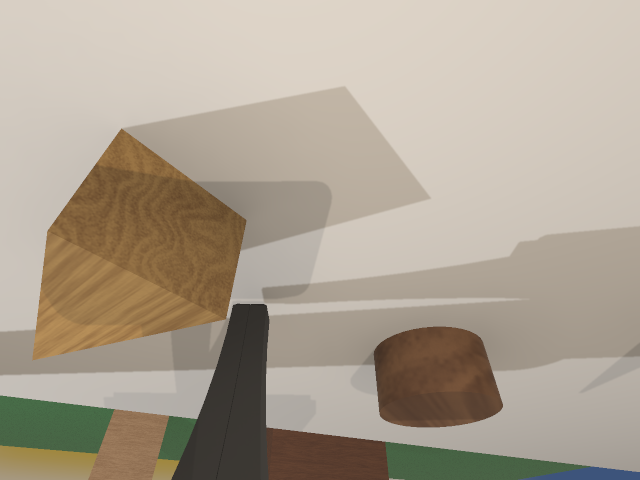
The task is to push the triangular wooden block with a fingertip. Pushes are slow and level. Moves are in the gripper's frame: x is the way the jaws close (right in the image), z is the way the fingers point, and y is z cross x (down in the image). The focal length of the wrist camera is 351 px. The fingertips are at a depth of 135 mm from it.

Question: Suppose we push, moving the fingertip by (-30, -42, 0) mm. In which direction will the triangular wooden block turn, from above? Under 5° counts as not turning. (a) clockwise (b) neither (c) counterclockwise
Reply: a

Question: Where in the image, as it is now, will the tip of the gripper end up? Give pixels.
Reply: (131, 234)

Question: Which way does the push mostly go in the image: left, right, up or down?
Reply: left
